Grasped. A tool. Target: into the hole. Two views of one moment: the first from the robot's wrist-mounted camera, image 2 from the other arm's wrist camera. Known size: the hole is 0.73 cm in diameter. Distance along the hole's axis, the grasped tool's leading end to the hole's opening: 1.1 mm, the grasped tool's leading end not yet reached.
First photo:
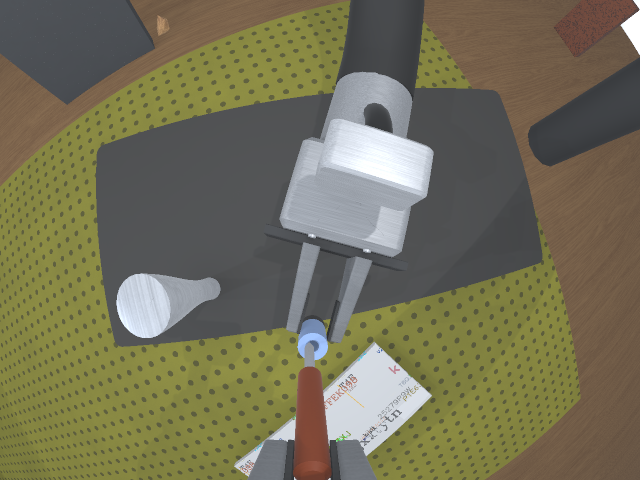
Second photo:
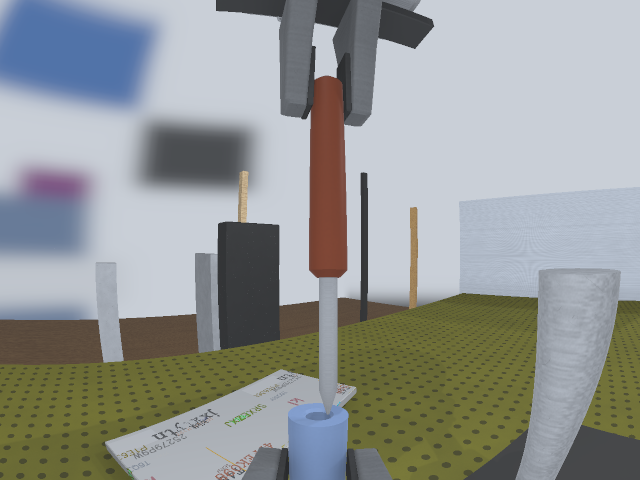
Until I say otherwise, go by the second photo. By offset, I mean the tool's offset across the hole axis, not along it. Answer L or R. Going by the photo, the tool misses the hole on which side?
R
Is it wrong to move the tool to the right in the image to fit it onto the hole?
Yes
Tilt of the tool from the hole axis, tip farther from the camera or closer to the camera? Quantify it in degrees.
closer, 1°
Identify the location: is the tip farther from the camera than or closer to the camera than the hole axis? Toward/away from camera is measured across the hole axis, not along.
closer
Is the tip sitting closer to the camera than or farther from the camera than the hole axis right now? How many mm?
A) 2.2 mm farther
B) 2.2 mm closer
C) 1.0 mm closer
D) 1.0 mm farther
B
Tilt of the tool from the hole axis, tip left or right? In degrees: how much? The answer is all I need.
right, 1°
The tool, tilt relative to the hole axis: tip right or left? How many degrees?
right, 1°
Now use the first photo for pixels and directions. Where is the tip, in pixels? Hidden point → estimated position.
[309, 343]
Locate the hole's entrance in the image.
[312, 346]
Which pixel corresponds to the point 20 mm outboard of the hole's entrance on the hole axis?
[313, 360]
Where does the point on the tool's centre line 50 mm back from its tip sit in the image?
[310, 385]
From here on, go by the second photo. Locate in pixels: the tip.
[327, 414]
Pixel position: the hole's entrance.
[318, 414]
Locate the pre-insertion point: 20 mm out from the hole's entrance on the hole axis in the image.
[318, 350]
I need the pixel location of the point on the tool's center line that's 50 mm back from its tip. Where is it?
[328, 240]
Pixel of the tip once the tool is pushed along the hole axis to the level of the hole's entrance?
[327, 417]
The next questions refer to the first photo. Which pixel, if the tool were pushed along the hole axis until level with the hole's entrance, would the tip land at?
[309, 342]
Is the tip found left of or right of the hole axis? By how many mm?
left, 2.1 mm
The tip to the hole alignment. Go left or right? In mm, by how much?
right, 2.1 mm
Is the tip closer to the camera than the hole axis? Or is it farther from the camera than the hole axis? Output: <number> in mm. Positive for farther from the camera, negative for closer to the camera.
-2.9
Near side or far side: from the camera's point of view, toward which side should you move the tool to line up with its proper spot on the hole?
Far side
